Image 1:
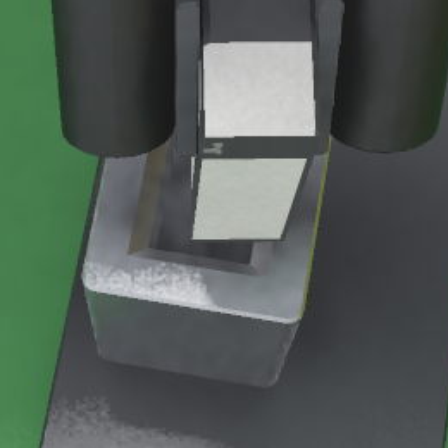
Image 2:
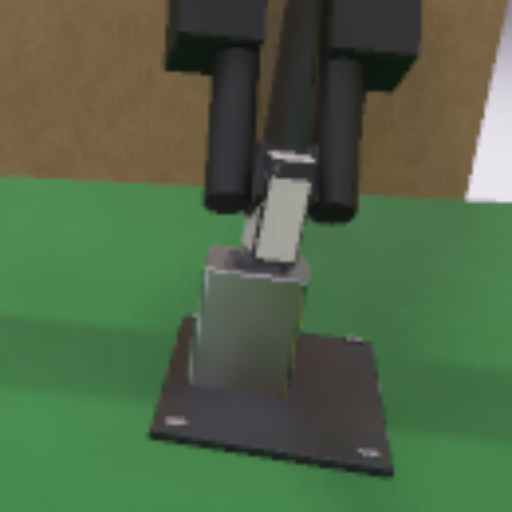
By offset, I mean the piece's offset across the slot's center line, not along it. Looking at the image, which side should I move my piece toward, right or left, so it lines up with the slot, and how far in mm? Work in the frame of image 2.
Left, 2.1 mm
